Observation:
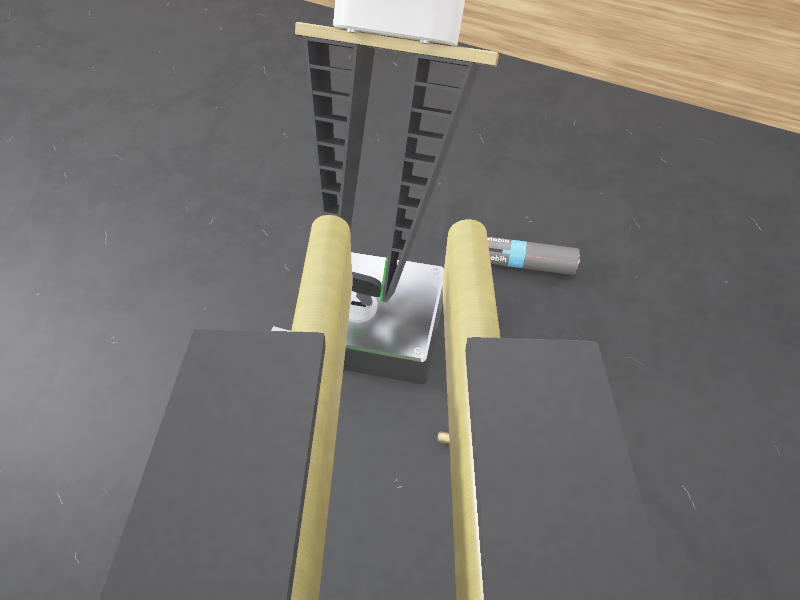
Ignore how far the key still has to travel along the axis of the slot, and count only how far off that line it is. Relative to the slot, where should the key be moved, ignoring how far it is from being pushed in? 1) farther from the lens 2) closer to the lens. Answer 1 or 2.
1
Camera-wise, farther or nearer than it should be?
Nearer
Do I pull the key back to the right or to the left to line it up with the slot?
left
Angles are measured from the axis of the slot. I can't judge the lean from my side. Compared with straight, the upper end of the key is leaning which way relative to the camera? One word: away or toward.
toward
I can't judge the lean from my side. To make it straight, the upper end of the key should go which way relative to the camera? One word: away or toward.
away
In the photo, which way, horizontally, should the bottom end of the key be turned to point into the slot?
Left
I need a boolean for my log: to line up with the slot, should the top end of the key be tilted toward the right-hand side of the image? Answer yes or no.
yes
